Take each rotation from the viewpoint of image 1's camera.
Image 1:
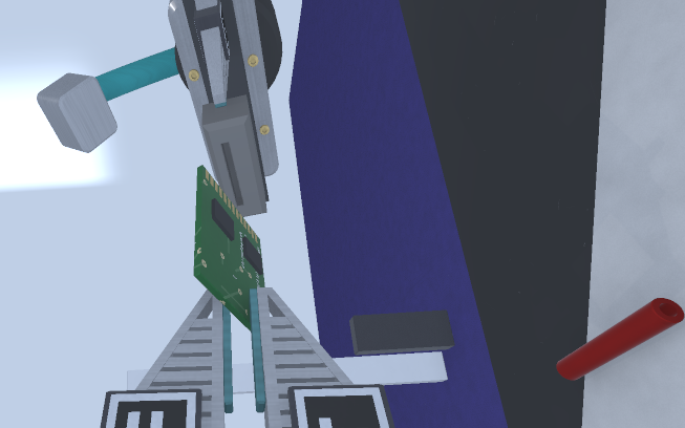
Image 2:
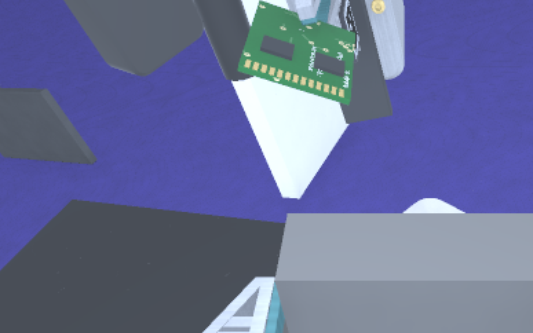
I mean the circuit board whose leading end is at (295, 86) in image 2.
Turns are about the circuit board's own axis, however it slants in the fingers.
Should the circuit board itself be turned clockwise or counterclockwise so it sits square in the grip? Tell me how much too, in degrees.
32° clockwise
